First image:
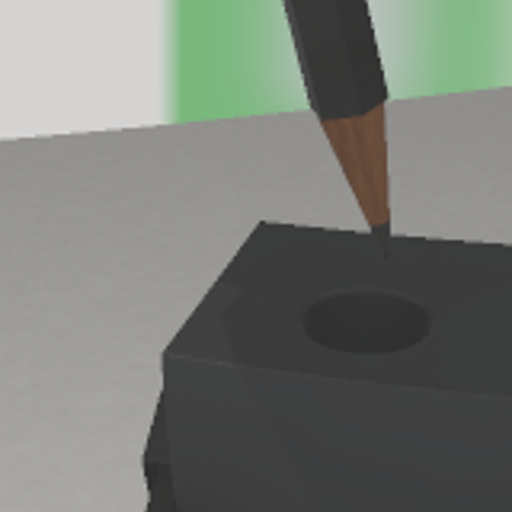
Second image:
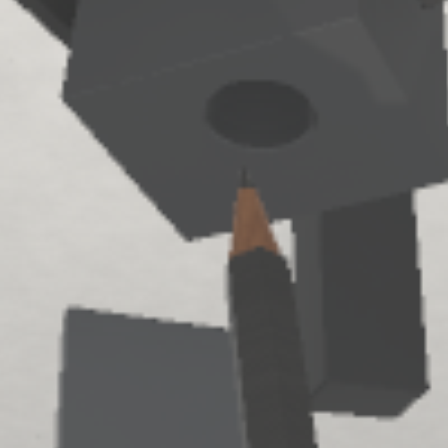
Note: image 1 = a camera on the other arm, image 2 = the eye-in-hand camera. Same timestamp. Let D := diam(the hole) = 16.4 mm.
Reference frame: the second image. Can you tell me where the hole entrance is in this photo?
(259, 117)
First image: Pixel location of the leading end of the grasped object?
(387, 254)
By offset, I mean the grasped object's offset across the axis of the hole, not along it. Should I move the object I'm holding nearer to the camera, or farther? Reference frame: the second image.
I should move it nearer.
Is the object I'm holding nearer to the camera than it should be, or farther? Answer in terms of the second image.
It's farther than it should be.
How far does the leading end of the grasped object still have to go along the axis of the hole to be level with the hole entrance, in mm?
9.0 mm
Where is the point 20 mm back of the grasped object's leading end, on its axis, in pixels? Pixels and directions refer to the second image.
(256, 266)
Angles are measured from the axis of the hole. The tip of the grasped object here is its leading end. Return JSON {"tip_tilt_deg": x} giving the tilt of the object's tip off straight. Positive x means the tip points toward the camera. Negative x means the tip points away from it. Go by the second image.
{"tip_tilt_deg": -13}
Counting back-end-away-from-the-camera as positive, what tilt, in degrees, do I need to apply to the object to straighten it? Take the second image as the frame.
13 degrees
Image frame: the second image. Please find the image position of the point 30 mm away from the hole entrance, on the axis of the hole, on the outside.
(250, 287)
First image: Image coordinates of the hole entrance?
(366, 318)
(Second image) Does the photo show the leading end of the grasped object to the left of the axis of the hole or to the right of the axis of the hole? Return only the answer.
Left
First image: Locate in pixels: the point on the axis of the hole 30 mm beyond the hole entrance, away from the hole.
(371, 91)
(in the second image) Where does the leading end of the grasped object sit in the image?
(244, 170)
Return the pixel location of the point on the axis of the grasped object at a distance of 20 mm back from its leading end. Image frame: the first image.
(351, 110)
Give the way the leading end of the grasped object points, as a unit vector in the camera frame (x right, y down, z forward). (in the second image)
[-0.12, -0.58, 0.81]
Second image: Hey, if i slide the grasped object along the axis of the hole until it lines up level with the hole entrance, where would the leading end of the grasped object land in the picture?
(247, 123)
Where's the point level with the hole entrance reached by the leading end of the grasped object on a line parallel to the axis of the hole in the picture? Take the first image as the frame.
(385, 317)
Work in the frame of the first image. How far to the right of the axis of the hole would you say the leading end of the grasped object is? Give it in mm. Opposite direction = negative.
2.4
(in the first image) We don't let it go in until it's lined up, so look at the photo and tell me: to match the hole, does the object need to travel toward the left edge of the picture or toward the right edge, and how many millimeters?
Toward the left edge, 2.4 mm
